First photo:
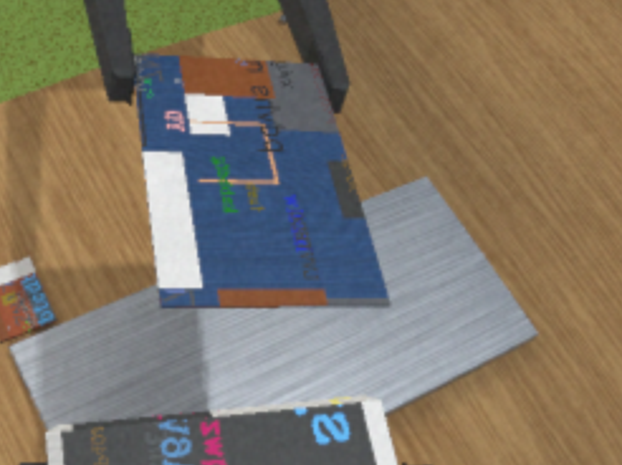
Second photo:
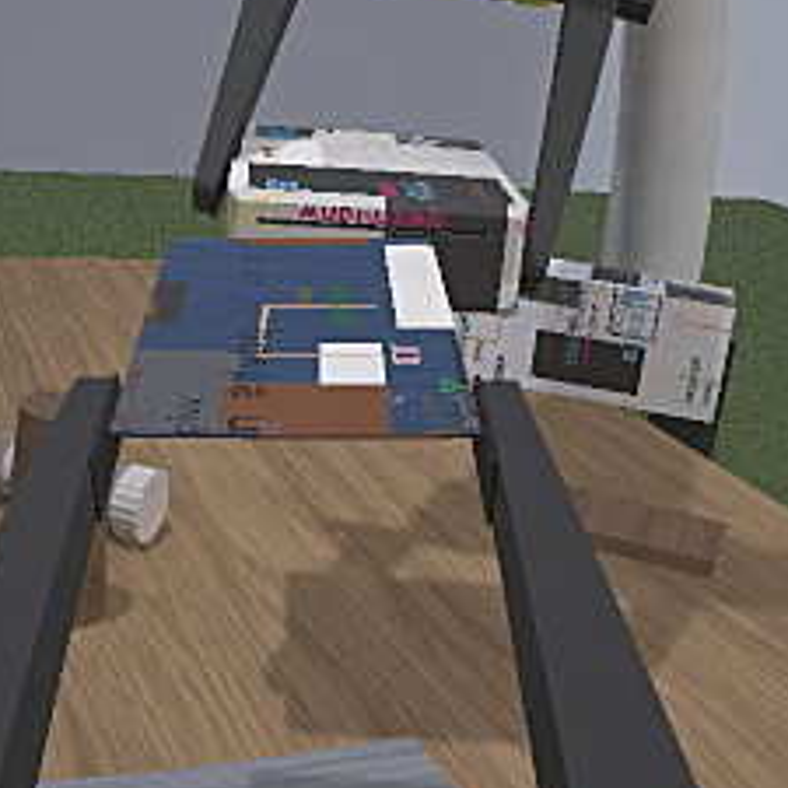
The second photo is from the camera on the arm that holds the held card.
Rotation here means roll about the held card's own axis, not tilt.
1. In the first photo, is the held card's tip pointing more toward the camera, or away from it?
Toward
